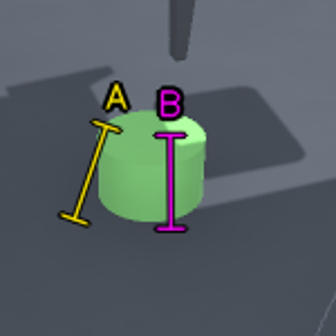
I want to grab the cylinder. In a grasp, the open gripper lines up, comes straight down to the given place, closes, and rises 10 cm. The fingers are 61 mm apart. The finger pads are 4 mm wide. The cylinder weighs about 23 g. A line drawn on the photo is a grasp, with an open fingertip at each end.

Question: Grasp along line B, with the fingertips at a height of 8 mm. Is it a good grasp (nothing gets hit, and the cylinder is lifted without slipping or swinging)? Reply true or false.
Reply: true
